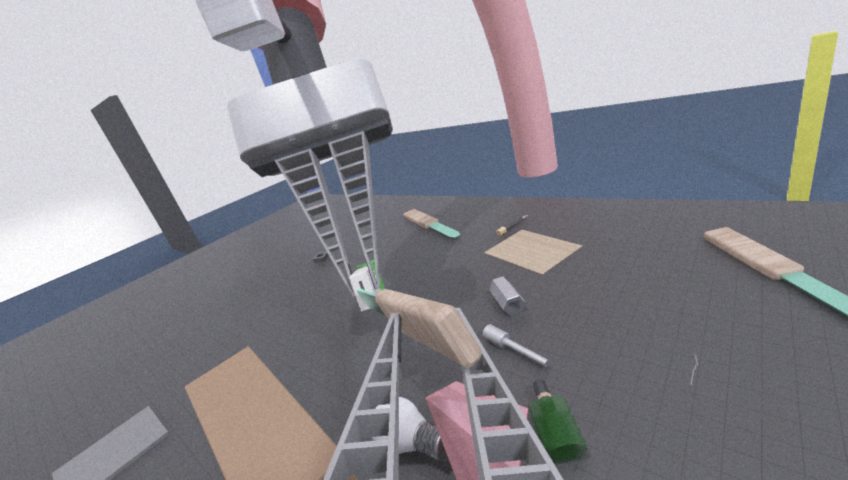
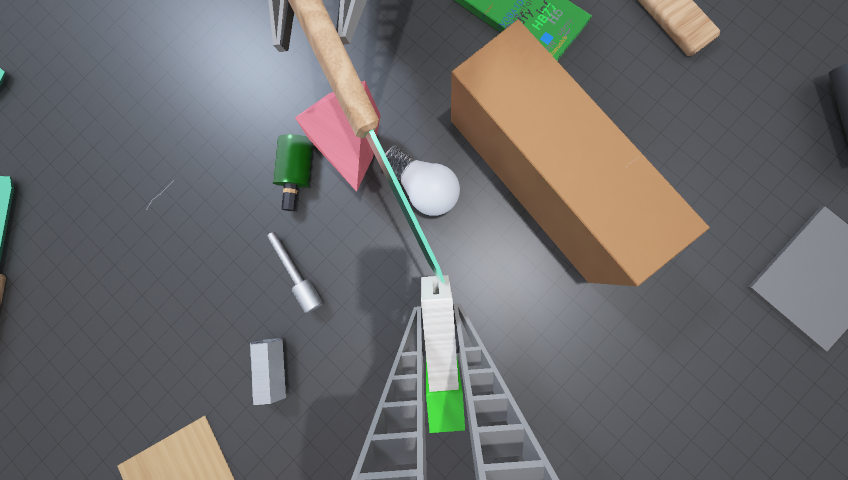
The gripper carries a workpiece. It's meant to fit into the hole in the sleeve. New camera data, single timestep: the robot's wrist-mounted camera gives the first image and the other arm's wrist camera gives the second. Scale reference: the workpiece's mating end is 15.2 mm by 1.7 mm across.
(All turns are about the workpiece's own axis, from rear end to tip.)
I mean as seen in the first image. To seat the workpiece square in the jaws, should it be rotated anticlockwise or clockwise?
Clockwise
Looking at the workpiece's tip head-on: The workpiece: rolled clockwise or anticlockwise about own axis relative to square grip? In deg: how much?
30° clockwise
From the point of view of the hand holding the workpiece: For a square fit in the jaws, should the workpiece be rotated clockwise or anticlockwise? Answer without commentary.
Clockwise
